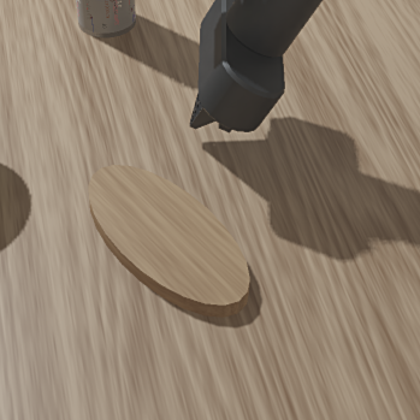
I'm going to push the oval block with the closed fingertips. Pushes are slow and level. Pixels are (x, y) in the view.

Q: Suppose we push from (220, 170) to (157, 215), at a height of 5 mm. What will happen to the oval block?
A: It slides, and turns counterclockwise by about 15° (seen from above).
